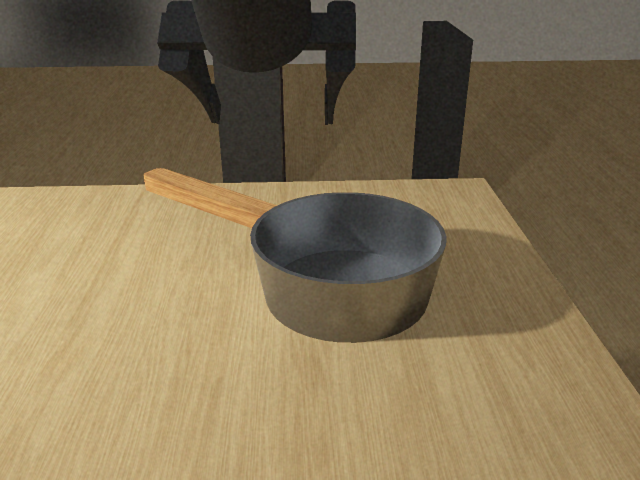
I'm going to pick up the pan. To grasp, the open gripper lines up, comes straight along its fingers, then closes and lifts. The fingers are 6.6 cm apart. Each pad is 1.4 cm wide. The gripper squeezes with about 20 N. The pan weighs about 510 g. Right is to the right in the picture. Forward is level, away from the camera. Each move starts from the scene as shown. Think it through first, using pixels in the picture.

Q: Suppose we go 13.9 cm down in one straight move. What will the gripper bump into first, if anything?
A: Path of the gripper's tip: [272, 115] to [280, 299]
Height above the table: 14.1 cm to 0.3 cm
After 12.4 cm, a finger hits the pan at [330, 280].
Answer: The pan

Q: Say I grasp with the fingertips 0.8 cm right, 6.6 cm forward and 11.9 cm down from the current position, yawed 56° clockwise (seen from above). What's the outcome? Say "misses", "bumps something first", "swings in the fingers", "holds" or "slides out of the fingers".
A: Open fingertips: [274, 218] and [315, 251]
Their height above the table: 2.2 cm
Way in: a finger hits the pan at [240, 199].
Answer: bumps something first
